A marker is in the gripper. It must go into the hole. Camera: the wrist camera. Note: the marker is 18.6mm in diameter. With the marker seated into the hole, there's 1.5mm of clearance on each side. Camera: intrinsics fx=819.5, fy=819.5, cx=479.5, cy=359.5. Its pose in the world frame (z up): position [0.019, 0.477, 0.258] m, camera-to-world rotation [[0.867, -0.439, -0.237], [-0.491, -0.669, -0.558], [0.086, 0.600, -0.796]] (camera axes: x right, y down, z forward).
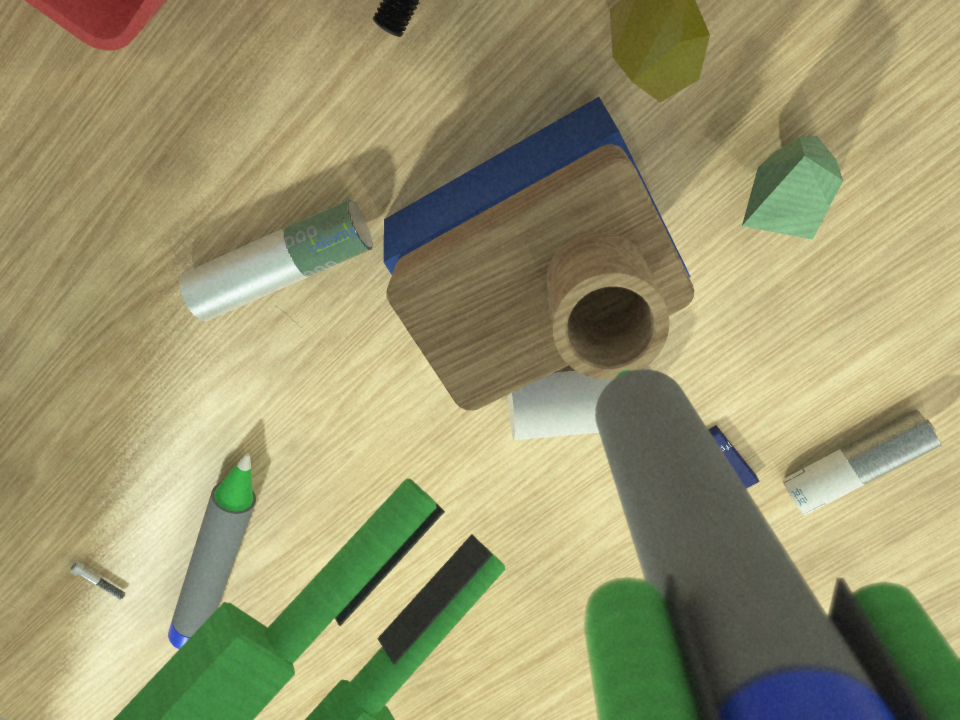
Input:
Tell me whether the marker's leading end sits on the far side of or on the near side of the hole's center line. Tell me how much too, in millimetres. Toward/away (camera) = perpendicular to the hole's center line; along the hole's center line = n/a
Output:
3.0 mm to the far side
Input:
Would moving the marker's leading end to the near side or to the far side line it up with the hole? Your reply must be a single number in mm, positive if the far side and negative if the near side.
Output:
-3.0
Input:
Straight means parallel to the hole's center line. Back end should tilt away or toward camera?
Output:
away
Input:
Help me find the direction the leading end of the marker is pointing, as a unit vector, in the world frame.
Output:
[-0.08, -0.33, -0.94]
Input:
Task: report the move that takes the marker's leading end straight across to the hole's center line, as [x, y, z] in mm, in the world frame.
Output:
[0.8, 2.8, -0.7]
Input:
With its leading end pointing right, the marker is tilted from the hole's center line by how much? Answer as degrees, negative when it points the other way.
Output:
-3
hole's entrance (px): (610, 328)
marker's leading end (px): (622, 372)
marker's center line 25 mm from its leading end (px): (641, 412)
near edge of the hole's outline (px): (599, 289)
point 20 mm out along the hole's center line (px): (621, 362)
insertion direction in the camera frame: [0.03, -0.43, 0.90]
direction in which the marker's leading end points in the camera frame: [0.02, -0.31, 0.95]
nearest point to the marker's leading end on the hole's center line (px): (620, 361)
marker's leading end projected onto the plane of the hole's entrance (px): (612, 338)
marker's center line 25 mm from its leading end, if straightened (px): (638, 427)
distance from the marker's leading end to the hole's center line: 3.0 mm
